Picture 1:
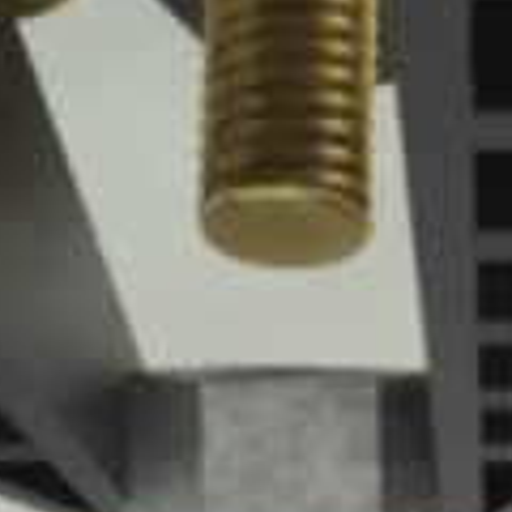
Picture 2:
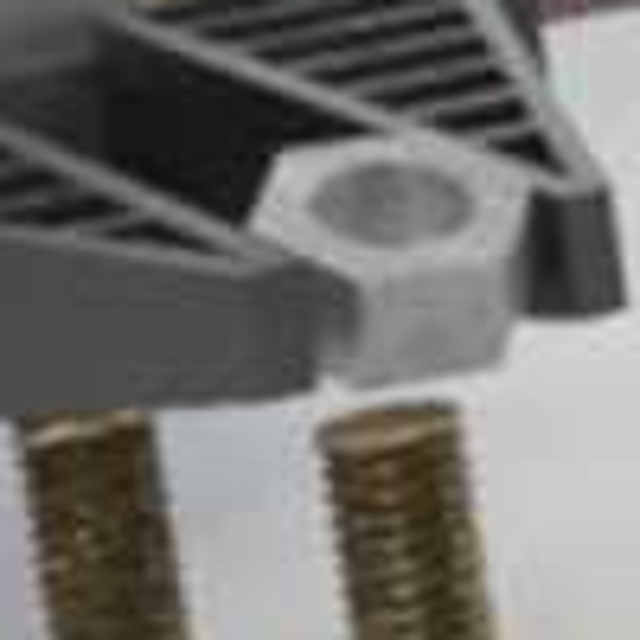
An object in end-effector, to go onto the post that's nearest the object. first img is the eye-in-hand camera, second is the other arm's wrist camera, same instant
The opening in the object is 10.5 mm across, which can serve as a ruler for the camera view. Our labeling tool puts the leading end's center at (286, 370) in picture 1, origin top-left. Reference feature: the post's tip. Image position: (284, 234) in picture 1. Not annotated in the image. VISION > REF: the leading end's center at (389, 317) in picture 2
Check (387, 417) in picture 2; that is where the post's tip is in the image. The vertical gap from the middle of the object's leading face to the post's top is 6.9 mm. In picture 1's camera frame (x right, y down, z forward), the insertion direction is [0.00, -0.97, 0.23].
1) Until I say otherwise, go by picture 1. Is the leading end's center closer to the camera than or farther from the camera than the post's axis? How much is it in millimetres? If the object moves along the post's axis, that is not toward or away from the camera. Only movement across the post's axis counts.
2.9 mm farther
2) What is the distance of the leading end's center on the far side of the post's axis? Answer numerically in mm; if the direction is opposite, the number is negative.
2.9
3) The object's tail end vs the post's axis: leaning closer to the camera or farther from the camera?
Farther
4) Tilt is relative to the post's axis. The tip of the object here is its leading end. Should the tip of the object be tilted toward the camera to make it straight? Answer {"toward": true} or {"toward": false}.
{"toward": false}
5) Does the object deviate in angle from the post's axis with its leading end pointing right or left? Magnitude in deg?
2° left
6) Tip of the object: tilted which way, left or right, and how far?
2° to the left
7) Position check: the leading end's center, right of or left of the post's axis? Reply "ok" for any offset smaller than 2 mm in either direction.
ok
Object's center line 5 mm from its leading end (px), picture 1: (287, 459)
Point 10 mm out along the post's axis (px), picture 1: (280, 402)
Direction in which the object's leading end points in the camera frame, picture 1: [0.01, -0.98, -0.19]
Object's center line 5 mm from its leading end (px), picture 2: (391, 251)
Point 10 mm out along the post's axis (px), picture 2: (363, 266)
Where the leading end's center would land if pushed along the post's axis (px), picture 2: (406, 422)
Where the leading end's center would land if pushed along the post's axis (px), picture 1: (289, 257)
